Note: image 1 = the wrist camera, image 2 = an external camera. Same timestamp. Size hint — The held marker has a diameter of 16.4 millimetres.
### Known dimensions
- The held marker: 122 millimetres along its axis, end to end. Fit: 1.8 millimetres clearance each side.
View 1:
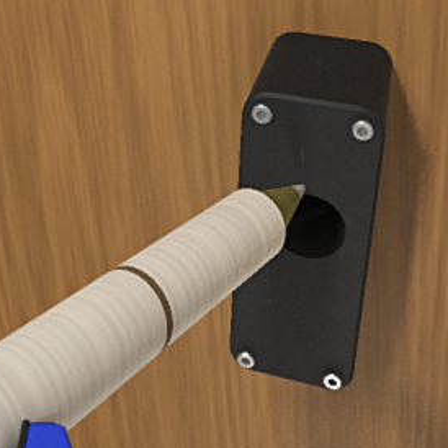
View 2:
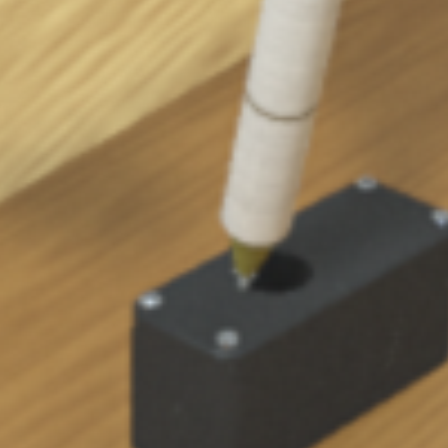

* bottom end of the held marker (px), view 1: [302, 187]
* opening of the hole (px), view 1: [307, 226]
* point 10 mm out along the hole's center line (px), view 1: [301, 251]
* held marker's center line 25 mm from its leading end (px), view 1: [254, 223]
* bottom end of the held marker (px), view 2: [242, 286]
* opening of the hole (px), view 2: [273, 272]
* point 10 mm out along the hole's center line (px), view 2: [274, 236]
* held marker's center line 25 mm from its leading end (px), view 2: [256, 219]
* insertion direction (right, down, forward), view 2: [-0.03, 0.89, 0.46]
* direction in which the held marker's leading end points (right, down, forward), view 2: [-0.13, 0.67, 0.73]
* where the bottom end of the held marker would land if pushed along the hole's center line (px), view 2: [241, 295]
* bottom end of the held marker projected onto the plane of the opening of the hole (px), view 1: [304, 181]
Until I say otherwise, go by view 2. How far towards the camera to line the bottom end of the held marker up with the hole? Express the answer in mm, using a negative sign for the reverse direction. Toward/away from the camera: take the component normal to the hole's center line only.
-11.6
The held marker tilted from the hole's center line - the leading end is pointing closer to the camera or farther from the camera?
farther
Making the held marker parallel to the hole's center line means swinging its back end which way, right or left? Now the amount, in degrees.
6.6 degrees left
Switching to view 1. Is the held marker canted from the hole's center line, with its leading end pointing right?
yes
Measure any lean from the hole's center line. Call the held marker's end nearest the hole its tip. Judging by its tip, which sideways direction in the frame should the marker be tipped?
Left
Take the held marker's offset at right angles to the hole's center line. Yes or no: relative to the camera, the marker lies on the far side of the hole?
No
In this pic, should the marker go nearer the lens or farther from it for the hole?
Farther
